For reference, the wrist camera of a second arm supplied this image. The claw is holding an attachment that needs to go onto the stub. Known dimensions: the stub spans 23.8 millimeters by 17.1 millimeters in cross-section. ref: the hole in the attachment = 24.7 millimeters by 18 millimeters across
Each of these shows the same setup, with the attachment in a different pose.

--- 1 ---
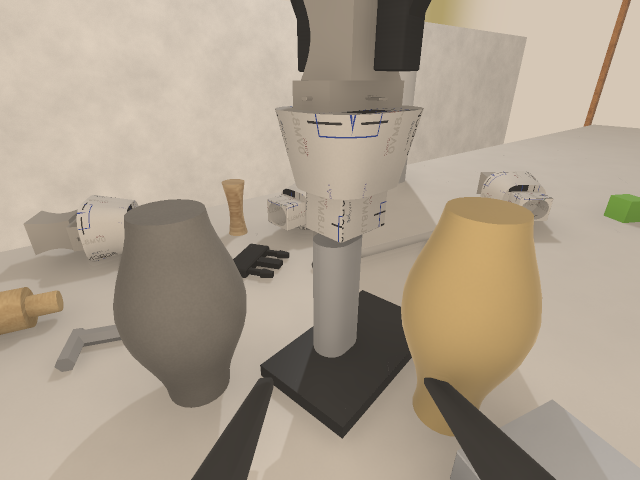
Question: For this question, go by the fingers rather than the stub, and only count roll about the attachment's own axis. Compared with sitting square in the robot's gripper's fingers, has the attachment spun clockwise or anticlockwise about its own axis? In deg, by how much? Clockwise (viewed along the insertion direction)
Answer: 6 degrees clockwise
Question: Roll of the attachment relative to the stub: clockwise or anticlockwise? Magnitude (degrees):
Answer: 6 degrees clockwise
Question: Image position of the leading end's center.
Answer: (345, 226)
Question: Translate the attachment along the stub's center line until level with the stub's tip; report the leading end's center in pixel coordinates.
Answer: (345, 233)
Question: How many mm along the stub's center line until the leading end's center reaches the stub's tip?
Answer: 3.6 mm

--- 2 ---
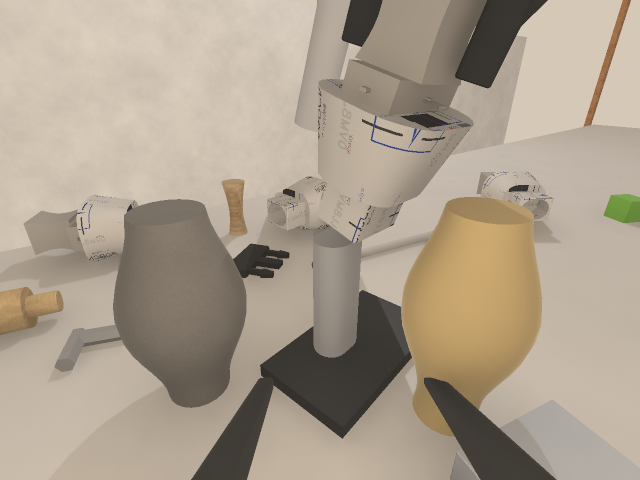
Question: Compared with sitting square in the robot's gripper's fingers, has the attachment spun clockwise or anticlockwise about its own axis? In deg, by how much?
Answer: 19 degrees clockwise
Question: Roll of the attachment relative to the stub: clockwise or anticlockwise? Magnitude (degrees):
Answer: 2 degrees clockwise
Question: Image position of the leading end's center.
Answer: (356, 219)
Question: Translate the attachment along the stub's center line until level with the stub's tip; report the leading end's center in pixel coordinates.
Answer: (355, 239)
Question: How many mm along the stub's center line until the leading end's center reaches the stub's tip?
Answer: 8.7 mm

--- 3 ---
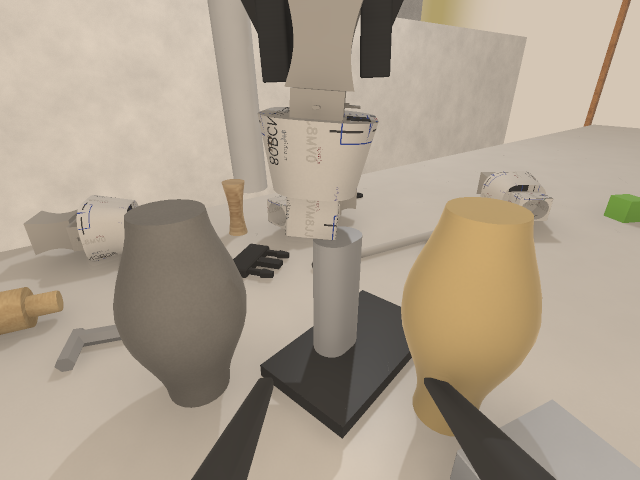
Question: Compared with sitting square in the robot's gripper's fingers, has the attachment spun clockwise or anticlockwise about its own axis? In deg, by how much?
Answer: 4 degrees anticlockwise
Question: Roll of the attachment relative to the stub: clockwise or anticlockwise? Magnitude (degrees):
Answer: 36 degrees anticlockwise
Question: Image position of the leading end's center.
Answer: (313, 225)
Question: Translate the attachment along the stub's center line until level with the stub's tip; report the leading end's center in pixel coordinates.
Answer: (313, 227)
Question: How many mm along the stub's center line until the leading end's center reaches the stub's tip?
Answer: 0.8 mm

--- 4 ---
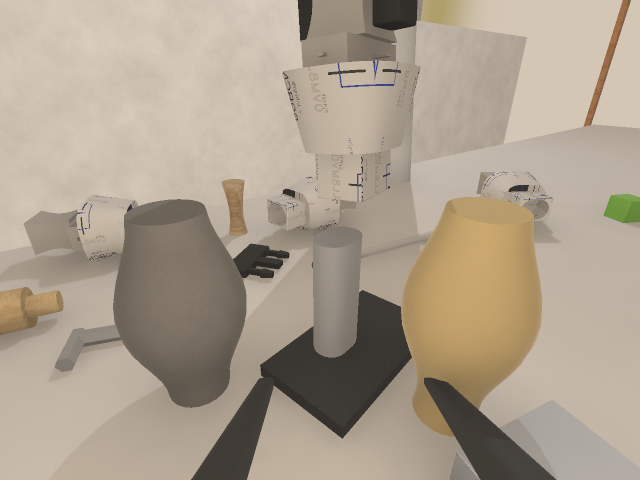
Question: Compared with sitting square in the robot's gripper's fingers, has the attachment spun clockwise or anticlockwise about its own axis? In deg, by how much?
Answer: 7 degrees anticlockwise
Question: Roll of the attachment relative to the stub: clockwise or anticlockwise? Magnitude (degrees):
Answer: 7 degrees anticlockwise
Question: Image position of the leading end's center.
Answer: (354, 192)
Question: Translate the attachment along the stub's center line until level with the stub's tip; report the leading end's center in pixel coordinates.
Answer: (353, 227)
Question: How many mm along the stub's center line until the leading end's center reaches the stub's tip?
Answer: 16.5 mm

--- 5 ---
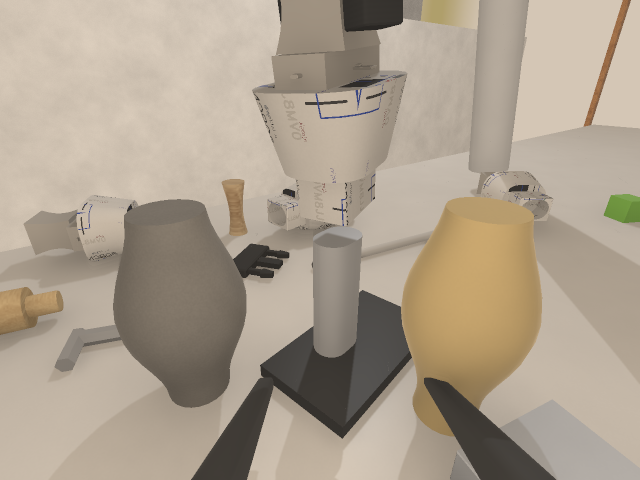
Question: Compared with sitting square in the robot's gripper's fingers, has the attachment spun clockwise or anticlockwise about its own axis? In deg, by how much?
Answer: 29 degrees anticlockwise
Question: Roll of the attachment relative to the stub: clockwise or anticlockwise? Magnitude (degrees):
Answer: 10 degrees anticlockwise
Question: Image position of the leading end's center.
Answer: (338, 207)
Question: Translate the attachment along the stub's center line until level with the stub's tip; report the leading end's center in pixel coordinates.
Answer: (338, 236)
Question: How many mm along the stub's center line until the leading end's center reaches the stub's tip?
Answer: 13.3 mm

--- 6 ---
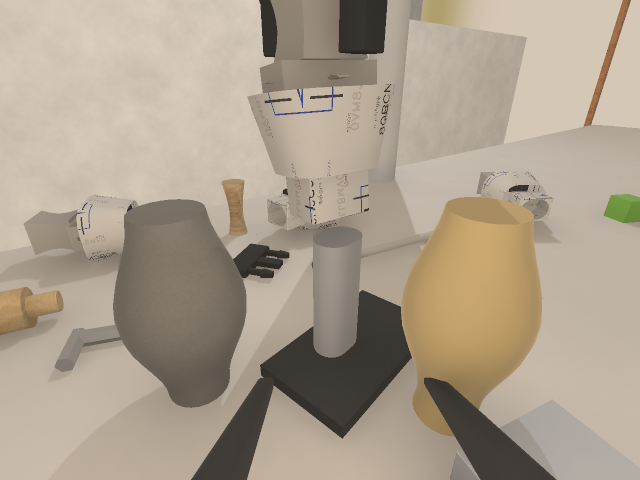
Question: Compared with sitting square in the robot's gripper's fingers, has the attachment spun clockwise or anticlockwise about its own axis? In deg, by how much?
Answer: 18 degrees clockwise
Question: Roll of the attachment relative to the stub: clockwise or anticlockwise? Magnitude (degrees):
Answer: 18 degrees clockwise
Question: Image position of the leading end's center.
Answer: (329, 212)
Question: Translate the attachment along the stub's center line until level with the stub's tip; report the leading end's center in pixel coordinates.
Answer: (328, 232)
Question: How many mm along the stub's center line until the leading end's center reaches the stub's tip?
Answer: 9.5 mm

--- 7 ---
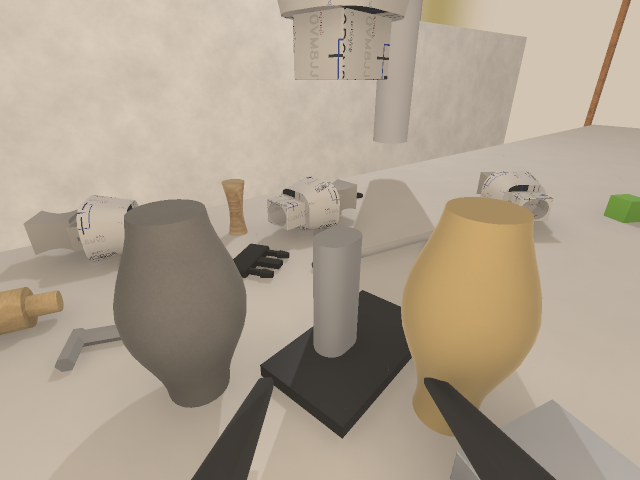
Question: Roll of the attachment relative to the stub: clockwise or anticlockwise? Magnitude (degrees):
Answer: 0 degrees
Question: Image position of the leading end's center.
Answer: (341, 79)
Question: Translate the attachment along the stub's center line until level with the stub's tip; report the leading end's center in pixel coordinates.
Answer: (337, 236)
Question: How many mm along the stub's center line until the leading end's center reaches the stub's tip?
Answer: 61.3 mm

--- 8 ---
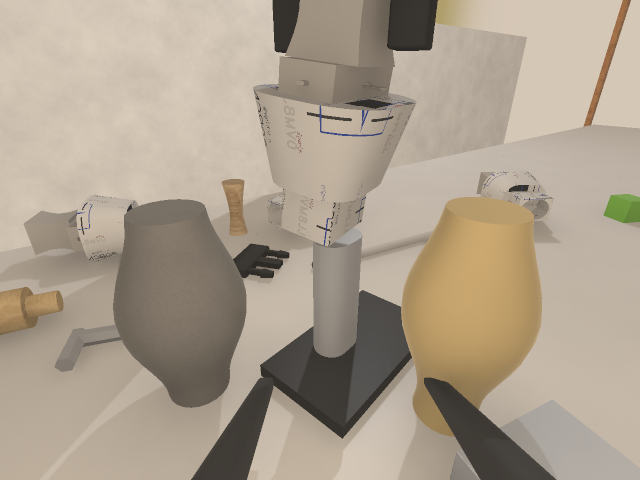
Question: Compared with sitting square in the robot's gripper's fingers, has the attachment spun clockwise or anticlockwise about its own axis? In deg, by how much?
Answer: 7 degrees clockwise
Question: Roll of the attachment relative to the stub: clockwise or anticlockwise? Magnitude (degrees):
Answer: 9 degrees anticlockwise
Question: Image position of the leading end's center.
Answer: (322, 224)
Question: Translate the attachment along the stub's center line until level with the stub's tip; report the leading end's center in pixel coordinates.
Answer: (322, 245)
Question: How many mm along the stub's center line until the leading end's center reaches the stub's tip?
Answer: 9.4 mm
